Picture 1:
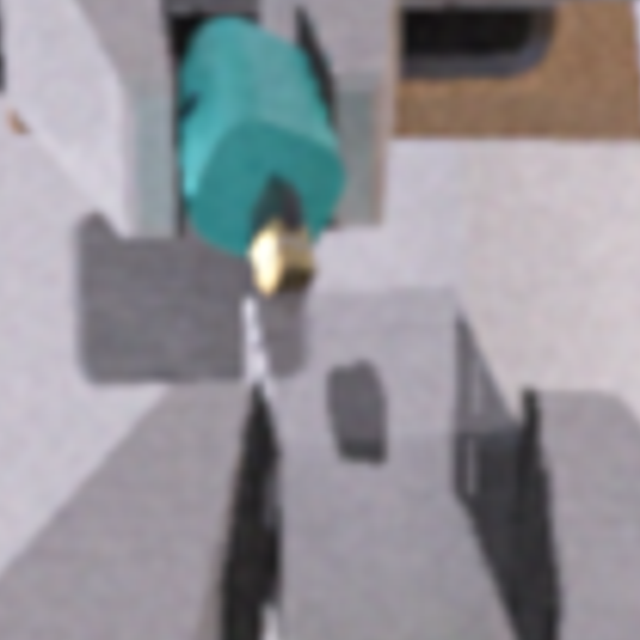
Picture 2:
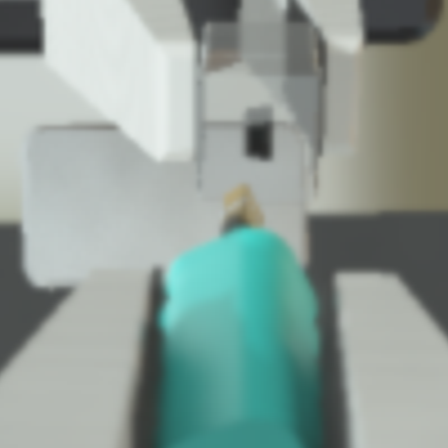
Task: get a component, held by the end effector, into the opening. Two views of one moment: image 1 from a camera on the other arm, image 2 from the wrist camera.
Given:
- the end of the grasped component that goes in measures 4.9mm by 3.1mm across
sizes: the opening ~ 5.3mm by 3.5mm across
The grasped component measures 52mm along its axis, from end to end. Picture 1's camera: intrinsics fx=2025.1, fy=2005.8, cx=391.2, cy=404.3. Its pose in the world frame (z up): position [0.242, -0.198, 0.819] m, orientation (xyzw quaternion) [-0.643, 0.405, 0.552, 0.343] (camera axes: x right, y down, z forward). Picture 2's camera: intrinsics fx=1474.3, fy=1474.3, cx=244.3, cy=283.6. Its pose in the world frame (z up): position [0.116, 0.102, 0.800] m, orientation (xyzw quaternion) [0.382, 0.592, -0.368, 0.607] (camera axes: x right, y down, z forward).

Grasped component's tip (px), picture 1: (291, 288)
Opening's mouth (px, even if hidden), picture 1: (350, 393)
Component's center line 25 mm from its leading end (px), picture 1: (262, 175)
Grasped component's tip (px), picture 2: (242, 204)
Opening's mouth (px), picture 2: (258, 141)
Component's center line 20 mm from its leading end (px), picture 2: (242, 293)
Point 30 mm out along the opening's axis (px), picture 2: (258, 242)
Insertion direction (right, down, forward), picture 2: [0.01, -0.44, 0.90]
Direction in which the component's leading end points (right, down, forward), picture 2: [0.00, -0.47, 0.88]
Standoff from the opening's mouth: 23 mm
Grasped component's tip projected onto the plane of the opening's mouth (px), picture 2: (244, 132)
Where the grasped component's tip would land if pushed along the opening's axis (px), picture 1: (326, 409)
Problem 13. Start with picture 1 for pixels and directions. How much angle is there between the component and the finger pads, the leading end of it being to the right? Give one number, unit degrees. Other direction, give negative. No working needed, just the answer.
0
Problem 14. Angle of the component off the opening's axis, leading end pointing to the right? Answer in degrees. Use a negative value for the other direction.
-1
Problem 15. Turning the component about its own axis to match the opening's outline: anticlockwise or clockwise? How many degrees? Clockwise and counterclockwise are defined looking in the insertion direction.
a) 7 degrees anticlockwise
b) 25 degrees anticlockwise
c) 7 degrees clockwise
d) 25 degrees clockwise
d
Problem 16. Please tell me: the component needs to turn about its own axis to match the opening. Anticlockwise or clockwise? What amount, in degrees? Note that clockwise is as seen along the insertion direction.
Clockwise, 25 degrees
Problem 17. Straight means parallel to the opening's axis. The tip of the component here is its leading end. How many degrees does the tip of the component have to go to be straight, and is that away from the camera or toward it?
2°, toward the camera
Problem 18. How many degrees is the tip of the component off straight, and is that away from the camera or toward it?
2°, away from the camera
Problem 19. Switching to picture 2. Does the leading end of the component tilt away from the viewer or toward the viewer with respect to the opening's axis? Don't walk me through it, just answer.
Toward
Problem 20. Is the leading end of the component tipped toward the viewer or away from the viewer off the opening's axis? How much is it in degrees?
Toward, 2 degrees
